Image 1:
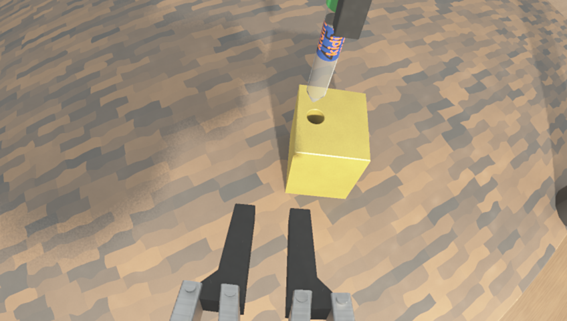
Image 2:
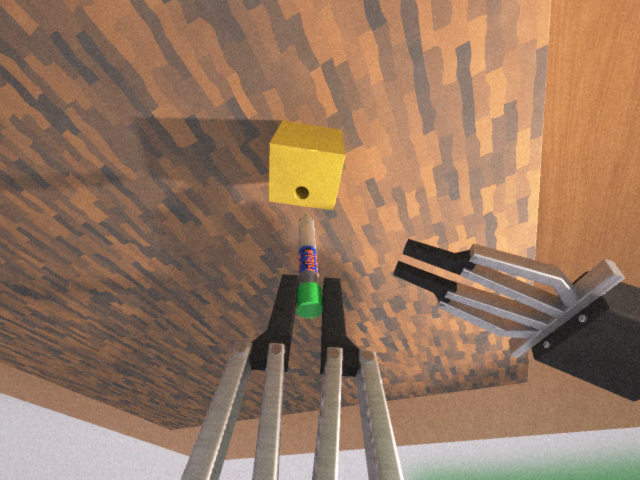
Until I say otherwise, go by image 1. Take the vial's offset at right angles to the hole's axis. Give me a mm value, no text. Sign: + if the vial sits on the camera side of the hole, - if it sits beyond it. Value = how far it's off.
7.3
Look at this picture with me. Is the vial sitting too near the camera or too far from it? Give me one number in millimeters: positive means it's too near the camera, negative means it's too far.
+7.3 mm
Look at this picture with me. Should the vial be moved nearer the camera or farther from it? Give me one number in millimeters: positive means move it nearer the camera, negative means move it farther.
-7.3 mm
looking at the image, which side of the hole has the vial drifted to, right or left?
left
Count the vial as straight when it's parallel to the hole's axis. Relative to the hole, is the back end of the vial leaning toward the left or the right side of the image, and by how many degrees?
Toward the right side, 2 degrees
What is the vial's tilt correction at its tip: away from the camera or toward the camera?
The tip needs 5° toward the camera.
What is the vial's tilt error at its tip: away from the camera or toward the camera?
The tip is off by 5° away from the camera.
